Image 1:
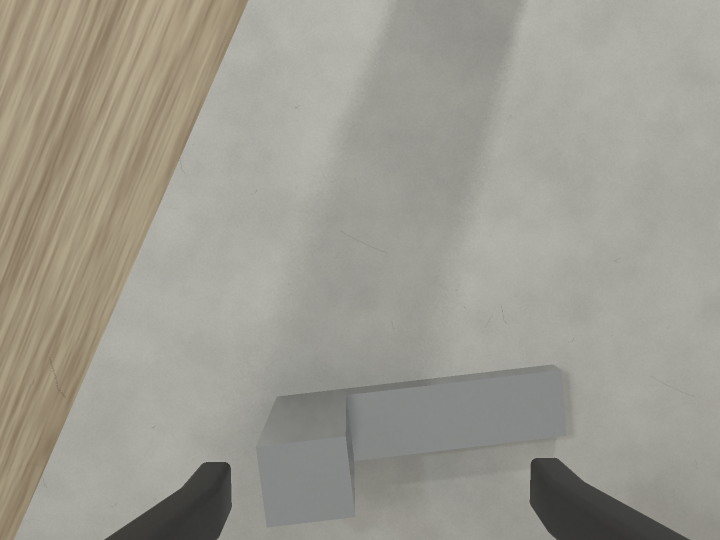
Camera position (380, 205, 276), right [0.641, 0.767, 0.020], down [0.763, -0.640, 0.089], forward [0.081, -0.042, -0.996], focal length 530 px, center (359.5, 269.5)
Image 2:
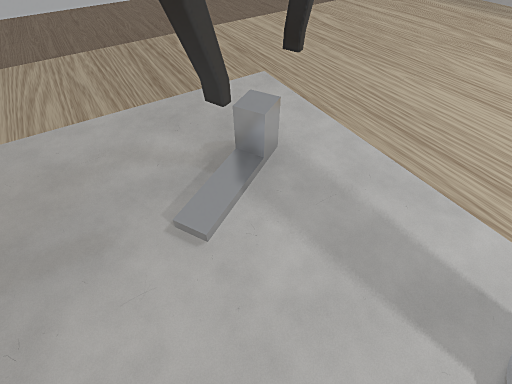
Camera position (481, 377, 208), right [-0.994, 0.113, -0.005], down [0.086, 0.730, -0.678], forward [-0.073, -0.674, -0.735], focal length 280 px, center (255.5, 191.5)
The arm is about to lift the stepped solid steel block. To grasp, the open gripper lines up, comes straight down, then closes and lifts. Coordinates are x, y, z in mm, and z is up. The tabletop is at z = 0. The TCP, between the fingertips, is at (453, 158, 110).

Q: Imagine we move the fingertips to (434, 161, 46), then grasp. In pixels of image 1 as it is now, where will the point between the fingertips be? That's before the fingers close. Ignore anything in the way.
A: (351, 377)

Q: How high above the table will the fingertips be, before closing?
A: 46 mm

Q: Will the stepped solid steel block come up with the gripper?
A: No

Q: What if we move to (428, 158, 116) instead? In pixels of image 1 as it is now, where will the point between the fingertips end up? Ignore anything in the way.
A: (332, 437)

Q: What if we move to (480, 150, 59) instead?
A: (399, 484)

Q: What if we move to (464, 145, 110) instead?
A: (372, 534)

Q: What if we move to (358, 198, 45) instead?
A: (302, 193)

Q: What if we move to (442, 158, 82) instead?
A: (358, 427)

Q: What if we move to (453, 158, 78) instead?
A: (376, 444)

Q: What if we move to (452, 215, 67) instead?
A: (481, 343)
